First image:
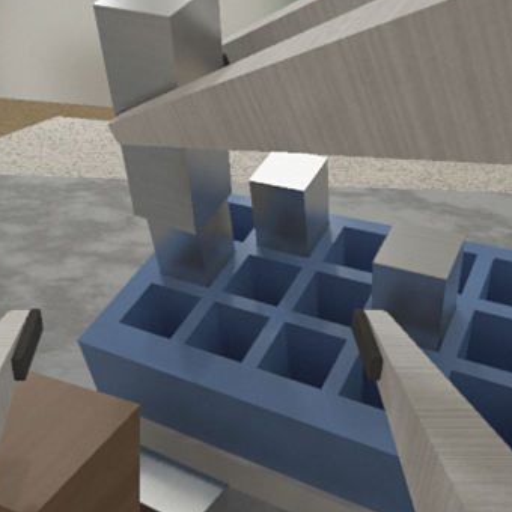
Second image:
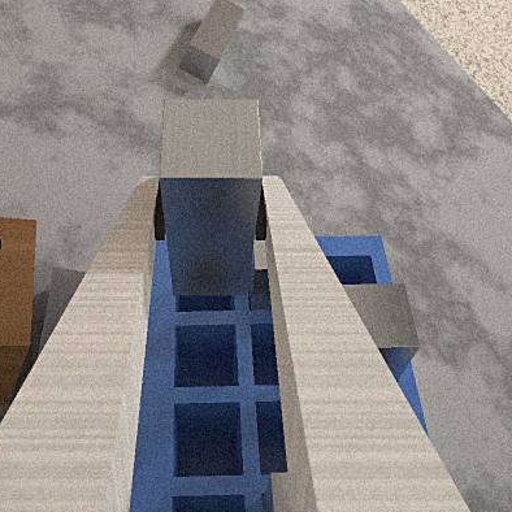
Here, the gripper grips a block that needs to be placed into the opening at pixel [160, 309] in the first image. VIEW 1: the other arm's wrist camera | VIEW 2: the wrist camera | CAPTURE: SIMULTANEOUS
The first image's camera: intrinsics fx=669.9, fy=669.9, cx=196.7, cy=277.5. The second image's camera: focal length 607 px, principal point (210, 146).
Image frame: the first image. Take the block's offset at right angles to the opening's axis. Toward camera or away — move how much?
9.7 mm away from the camera.

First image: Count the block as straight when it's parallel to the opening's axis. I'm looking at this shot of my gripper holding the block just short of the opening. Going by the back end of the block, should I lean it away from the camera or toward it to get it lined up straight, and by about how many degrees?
Away from the camera, 3°

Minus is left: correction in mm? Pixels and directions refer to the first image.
-13.6 mm

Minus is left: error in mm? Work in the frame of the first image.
13.6 mm

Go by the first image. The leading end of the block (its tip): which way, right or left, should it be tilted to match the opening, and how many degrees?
Right, 3°

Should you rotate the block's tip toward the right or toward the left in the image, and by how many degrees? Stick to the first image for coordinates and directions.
Toward the right, 3°
